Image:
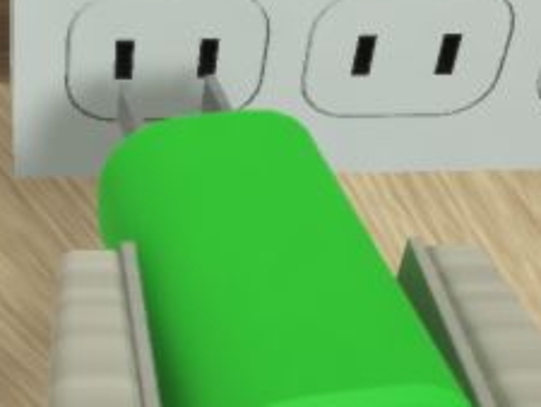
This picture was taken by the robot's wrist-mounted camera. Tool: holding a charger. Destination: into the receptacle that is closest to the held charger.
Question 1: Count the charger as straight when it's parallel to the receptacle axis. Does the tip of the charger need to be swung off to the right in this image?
Yes.
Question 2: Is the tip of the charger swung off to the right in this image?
No.
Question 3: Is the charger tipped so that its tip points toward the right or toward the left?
Its tip points toward the left.
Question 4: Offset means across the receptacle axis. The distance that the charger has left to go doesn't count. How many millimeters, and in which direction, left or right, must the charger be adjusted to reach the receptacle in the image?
1.4 mm, right
